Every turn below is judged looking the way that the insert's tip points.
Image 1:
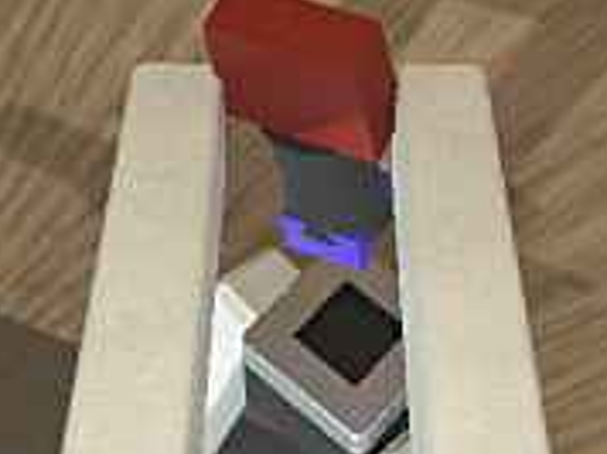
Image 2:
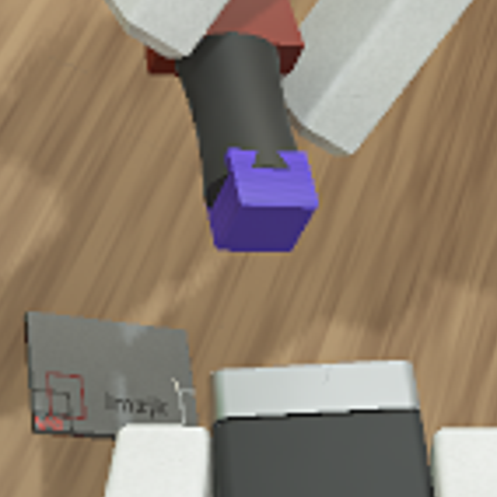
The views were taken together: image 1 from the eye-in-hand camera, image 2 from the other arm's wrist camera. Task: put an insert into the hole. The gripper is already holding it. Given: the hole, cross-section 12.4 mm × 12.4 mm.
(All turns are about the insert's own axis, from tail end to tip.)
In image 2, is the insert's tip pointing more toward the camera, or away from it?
toward

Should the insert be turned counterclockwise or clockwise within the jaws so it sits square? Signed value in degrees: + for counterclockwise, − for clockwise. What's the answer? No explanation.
25

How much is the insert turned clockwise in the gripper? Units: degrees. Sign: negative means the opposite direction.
25
